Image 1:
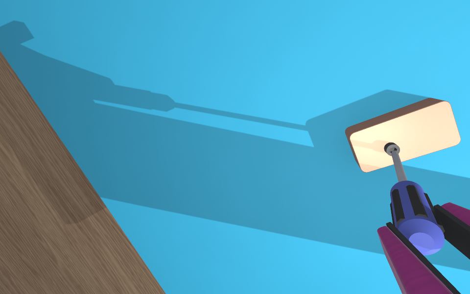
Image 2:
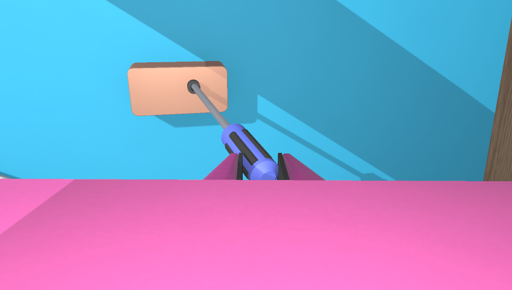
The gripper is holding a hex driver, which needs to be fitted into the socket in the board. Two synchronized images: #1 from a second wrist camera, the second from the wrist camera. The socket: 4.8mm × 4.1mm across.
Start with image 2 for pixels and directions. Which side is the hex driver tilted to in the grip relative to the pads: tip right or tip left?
Left
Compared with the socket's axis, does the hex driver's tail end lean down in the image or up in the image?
Down
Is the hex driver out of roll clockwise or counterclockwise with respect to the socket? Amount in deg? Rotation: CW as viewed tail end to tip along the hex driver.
Hard to tell from this view: somewhere between 19° clockwise and 20° counterclockwise. A closer look or another angle would help.
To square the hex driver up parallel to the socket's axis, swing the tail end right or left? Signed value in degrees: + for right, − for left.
-11
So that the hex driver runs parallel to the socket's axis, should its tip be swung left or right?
Right
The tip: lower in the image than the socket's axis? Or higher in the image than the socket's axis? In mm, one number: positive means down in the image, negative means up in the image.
-1.3
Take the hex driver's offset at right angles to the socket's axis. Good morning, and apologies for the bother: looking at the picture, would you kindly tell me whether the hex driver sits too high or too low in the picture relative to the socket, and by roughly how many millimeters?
Too high, by 1.3 mm
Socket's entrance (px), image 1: [393, 150]
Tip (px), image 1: [394, 153]
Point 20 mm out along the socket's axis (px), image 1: [404, 159]
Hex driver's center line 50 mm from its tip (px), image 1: [402, 178]
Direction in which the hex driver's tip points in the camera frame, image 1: [0.43, -0.23, 0.87]
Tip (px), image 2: [194, 86]
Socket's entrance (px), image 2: [193, 87]
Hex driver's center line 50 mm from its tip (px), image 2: [219, 118]
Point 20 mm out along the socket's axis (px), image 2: [195, 95]
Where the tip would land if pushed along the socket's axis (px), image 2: [194, 85]
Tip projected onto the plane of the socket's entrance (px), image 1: [393, 152]
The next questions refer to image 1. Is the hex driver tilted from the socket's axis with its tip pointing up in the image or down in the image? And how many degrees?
Down, 1°
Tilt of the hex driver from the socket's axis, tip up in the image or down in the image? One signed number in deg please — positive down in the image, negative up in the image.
1
